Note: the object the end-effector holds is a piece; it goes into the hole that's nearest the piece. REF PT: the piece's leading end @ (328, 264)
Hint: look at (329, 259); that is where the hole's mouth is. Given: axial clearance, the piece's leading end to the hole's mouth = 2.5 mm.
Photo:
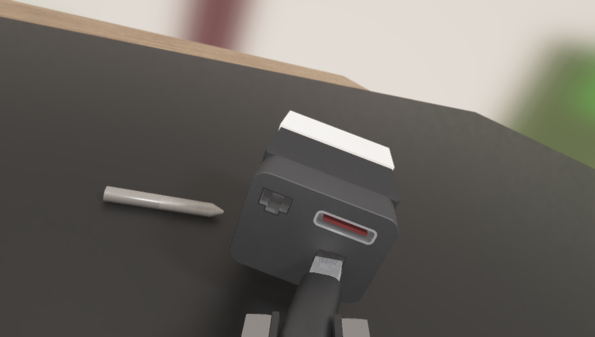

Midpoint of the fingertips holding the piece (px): (306, 327)
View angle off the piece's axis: 37 deg
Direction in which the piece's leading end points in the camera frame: [0.27, -0.34, 0.90]
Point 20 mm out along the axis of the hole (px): (326, 292)
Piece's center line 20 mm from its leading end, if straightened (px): (324, 299)
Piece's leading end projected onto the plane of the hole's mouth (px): (328, 260)
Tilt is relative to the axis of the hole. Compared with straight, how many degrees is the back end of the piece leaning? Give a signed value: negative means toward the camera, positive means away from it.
-2°
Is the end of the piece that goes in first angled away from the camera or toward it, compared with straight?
away
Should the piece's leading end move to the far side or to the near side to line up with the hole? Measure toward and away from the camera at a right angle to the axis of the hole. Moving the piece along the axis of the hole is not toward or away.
Near side
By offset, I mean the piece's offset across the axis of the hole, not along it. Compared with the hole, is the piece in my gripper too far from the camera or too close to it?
It's too far from the camera.
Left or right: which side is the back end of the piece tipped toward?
Left
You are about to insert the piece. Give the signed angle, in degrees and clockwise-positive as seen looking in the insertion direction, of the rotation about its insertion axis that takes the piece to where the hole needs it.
+18°
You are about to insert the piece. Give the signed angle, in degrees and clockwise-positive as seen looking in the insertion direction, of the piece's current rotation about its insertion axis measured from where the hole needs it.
-18°
